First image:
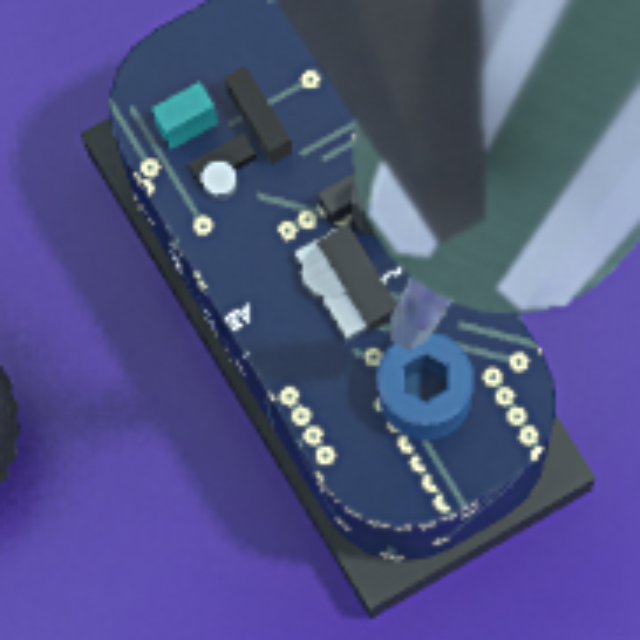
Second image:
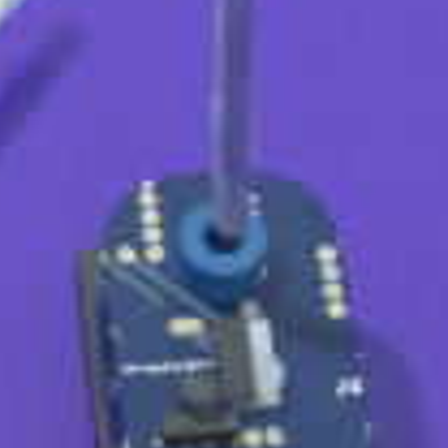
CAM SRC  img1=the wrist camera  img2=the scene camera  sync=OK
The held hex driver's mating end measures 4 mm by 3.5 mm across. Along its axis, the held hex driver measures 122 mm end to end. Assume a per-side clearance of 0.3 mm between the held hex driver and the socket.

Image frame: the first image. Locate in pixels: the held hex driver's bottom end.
(408, 329)
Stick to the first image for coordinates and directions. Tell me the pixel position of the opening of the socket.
(425, 376)
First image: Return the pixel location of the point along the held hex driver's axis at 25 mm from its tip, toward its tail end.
(442, 269)
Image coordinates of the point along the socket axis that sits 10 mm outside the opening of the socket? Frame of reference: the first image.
(425, 344)
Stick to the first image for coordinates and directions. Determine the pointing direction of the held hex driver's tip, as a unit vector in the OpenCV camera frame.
[-0.19, -0.02, 0.98]
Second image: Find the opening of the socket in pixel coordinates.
(223, 235)
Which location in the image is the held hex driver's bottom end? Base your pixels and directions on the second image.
(232, 225)
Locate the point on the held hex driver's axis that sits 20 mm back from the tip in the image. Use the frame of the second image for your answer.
(234, 94)
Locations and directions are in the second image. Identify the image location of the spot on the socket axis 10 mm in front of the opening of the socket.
(230, 185)
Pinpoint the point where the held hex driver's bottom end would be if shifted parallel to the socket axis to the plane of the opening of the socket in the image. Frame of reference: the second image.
(227, 259)
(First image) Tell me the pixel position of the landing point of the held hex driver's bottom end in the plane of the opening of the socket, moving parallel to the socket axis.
(408, 352)
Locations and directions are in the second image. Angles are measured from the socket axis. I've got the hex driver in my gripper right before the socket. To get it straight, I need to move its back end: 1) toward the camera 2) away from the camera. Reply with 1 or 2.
1
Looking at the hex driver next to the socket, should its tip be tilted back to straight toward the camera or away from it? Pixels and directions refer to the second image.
Its tip should be tilted back away from the camera.
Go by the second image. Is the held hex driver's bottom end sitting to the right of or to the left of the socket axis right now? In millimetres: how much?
0.8 mm right
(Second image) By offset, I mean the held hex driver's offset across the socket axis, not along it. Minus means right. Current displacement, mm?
-0.8 mm
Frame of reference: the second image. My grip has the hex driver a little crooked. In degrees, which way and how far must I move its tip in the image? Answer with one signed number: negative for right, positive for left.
5°
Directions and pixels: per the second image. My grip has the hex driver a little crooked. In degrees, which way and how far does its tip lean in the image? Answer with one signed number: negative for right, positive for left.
-5°
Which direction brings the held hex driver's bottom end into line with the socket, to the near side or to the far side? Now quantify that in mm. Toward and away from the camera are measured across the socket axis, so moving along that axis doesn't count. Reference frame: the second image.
2.8 mm to the far side
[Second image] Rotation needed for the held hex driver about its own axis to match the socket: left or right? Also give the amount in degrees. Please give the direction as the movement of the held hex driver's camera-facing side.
1° right
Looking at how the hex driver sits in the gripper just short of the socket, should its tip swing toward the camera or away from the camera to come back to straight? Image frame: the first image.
Its tip should swing 6° toward the camera.
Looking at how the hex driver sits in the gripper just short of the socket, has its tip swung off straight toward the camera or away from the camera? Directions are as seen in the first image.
Its tip has swung 6° away from the camera.
